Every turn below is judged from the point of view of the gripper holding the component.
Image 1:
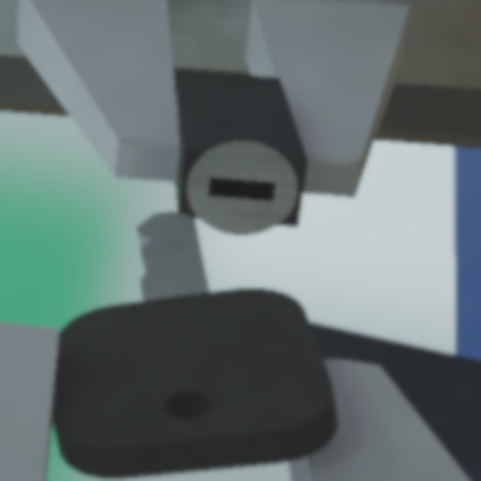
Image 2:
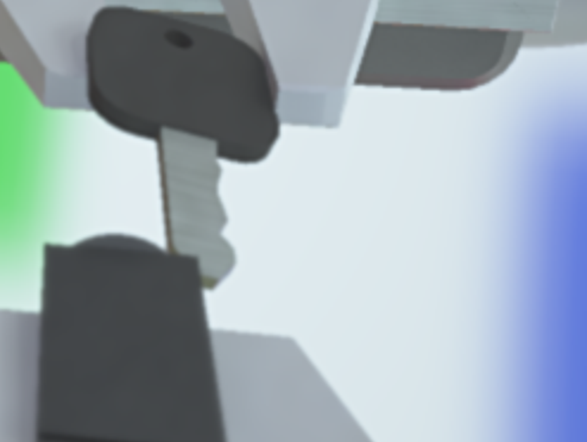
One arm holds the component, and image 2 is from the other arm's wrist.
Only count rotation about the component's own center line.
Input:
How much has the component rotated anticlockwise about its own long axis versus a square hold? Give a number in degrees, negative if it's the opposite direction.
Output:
+15
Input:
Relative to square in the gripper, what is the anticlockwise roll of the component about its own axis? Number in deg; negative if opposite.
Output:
+15
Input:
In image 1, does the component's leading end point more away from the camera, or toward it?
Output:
away
